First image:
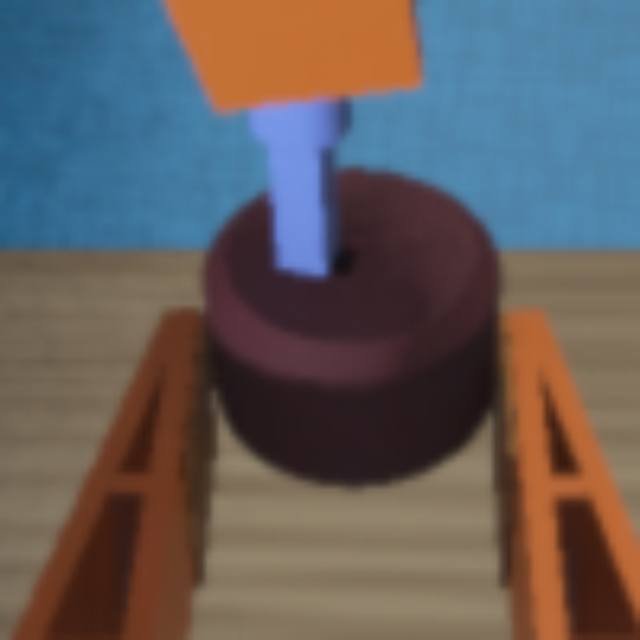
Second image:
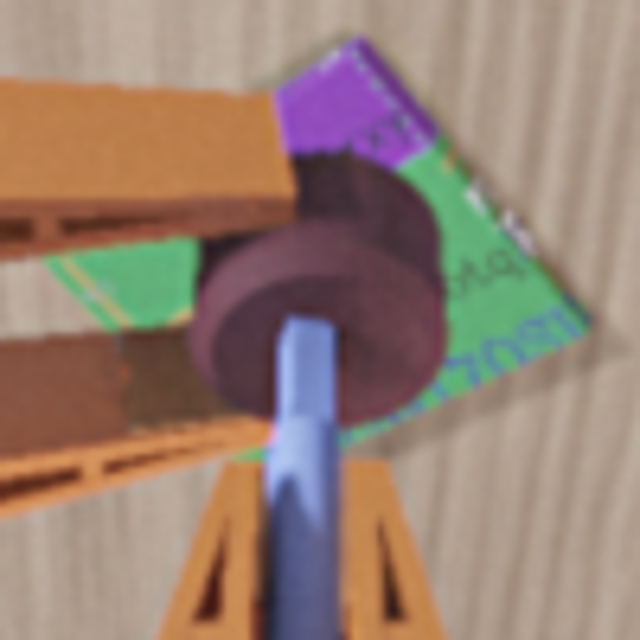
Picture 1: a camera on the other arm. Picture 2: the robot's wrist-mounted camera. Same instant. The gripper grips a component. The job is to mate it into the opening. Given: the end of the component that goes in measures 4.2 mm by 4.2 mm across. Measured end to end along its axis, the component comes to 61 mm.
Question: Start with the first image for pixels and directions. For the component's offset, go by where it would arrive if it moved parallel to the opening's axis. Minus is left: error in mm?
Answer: -2 mm

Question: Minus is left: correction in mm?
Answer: 2 mm
